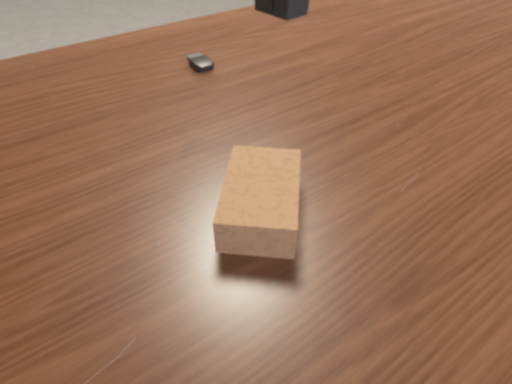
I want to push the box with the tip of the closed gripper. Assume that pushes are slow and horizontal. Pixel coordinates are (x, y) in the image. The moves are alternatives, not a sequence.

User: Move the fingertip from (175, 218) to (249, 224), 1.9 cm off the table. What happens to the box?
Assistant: It slides, and turns counterclockwise by about 25° (seen from above).

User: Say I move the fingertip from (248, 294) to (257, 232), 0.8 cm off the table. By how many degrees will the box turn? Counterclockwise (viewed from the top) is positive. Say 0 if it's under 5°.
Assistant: 0

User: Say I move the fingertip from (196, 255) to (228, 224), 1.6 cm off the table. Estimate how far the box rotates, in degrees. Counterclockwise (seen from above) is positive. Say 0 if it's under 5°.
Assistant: 0

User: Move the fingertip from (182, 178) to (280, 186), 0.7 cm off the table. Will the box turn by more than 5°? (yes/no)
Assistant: yes

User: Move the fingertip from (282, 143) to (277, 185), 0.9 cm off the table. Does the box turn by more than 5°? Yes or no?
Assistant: Yes

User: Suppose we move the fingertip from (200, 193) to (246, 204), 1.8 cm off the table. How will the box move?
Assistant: It slides, and turns counterclockwise by about 25° (seen from above).

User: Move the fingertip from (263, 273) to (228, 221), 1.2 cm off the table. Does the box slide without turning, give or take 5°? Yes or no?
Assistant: No

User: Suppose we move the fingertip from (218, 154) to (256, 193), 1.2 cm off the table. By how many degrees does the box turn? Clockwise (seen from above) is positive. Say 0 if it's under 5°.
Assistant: 9

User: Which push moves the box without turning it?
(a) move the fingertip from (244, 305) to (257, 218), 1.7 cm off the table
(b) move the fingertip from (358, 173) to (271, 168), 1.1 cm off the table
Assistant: (a)

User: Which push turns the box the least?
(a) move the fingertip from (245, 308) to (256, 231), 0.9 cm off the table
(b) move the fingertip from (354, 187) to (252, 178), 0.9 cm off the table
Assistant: (a)
